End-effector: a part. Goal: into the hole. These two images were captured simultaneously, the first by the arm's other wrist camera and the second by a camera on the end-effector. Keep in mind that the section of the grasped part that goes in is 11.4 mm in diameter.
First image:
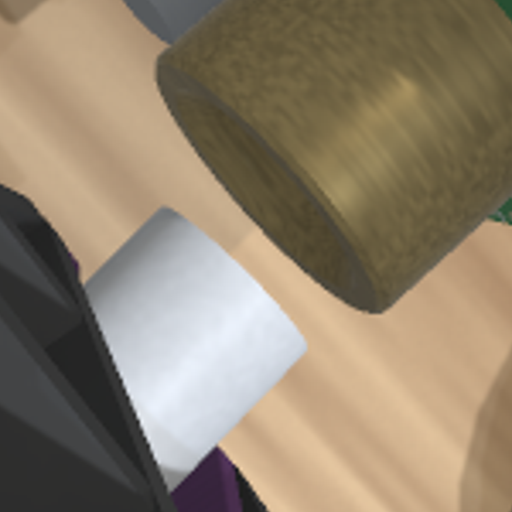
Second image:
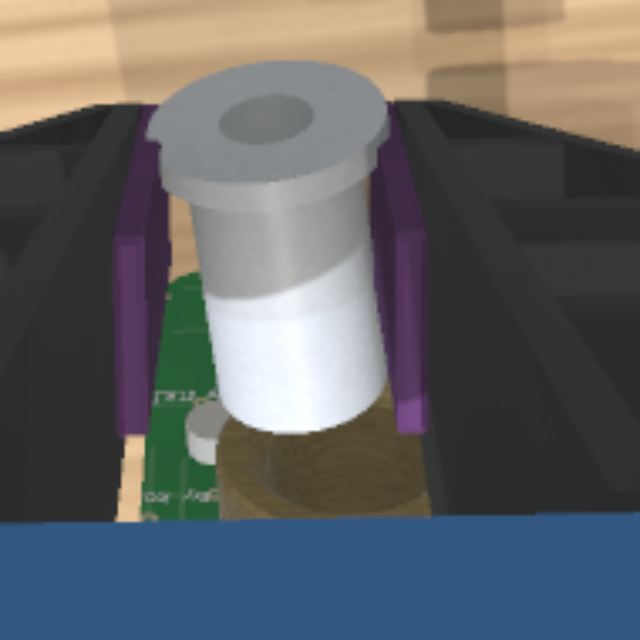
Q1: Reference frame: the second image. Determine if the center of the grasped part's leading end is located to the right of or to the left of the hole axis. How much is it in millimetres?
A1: 3.1 mm left
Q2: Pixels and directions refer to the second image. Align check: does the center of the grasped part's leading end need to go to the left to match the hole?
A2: no
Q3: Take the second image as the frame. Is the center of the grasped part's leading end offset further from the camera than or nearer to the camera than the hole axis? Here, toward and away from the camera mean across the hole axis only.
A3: further
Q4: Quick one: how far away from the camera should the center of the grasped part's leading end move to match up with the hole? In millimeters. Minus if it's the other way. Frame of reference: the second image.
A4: -1.7
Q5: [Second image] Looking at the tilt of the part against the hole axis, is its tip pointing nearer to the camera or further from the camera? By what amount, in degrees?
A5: 0°
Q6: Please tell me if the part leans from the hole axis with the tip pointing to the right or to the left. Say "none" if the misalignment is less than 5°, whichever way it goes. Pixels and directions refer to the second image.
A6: none
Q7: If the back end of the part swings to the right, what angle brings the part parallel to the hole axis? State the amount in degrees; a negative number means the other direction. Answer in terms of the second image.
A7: 4
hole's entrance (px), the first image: (263, 190)
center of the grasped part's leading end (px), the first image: (233, 278)
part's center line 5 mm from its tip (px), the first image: (170, 343)
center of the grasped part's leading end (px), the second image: (302, 379)
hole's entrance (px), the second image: (352, 442)
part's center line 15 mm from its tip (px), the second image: (276, 189)
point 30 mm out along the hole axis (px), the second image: (334, 48)
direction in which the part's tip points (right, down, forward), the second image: [0.12, 0.90, 0.41]
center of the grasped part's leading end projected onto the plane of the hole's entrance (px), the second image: (305, 429)
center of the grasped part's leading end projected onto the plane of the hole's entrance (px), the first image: (287, 230)
